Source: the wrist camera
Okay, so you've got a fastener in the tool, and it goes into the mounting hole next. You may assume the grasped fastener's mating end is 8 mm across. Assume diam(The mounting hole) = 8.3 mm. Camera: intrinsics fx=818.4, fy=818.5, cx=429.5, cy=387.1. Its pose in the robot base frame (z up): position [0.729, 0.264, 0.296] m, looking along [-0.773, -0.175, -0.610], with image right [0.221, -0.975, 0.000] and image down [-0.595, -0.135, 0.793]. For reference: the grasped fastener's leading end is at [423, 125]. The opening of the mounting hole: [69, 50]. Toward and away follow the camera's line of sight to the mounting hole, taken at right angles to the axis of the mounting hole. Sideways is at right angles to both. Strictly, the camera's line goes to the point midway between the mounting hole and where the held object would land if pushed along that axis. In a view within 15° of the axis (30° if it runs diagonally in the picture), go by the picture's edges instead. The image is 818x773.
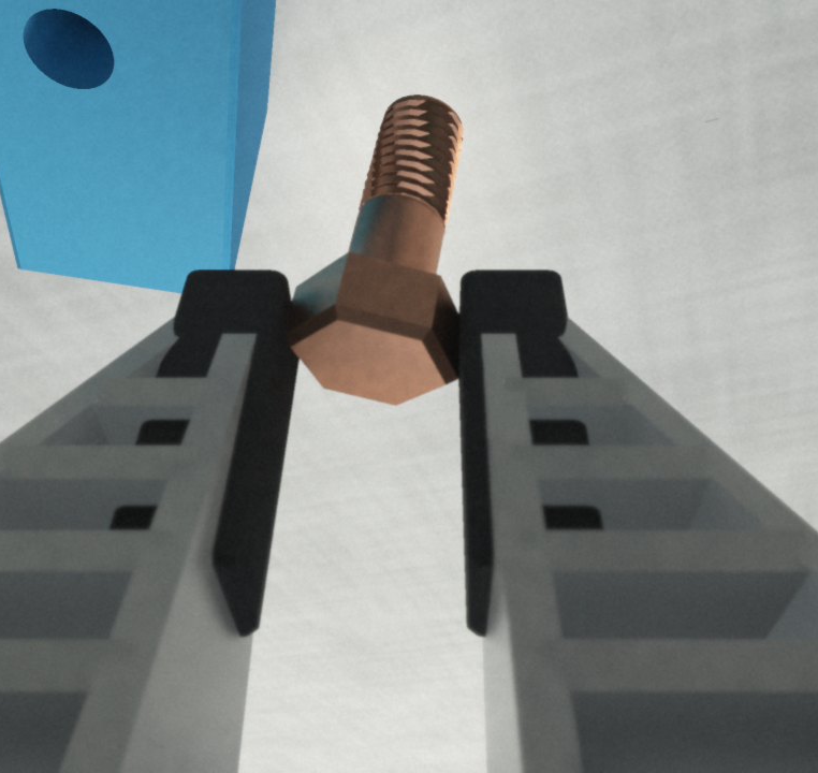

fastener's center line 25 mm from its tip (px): [373, 344]
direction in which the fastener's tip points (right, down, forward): [0.15, -0.86, 0.49]
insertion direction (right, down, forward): [0.00, -0.79, 0.61]
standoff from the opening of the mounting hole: 7.0 mm
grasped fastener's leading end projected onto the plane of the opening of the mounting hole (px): [423, 84]
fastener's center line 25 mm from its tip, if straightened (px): [421, 321]
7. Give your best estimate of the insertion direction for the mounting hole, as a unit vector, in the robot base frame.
[0.00, 0.00, -1.00]
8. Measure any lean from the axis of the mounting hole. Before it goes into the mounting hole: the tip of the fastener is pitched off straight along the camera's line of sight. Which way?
Toward the lens
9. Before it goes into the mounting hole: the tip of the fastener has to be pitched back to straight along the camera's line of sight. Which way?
Away from the lens
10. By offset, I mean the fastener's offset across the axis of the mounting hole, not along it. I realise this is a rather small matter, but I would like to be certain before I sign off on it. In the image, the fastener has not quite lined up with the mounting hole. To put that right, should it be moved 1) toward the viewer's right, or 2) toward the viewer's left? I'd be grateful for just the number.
2
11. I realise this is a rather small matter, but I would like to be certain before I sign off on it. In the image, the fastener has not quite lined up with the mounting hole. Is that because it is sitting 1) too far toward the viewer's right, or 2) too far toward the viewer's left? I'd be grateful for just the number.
1
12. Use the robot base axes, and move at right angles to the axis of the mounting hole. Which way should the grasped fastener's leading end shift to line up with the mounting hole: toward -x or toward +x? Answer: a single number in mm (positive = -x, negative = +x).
4.1
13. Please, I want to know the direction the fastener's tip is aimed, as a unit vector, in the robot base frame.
[0.16, -0.12, -0.98]
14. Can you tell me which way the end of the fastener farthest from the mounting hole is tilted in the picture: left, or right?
Left
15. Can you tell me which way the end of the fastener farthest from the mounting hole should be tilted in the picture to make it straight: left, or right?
Right
